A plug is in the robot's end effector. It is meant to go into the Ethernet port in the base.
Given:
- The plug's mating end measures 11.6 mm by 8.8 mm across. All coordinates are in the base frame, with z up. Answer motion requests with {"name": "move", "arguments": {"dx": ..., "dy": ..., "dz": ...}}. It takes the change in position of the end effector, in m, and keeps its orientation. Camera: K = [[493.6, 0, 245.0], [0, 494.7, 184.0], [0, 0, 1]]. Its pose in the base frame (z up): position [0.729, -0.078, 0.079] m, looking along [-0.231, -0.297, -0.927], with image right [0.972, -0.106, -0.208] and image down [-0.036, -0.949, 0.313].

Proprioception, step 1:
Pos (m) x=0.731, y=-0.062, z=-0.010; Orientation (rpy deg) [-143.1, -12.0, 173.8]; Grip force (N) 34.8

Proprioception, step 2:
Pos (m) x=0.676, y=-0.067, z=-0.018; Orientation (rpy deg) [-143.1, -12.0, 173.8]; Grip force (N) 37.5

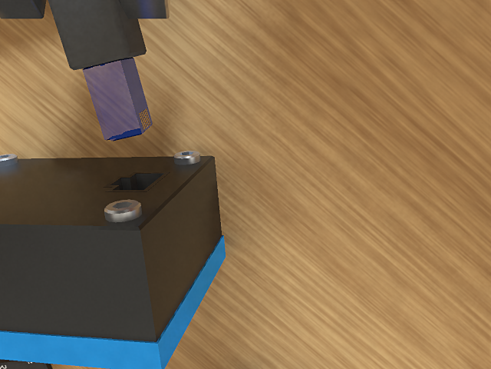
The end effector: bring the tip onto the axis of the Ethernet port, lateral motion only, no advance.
{"name": "move", "arguments": {"dx": -0.001, "dy": 0.000, "dz": -0.001}}
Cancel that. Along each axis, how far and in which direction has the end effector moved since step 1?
x=-0.055, y=-0.005, z=-0.008
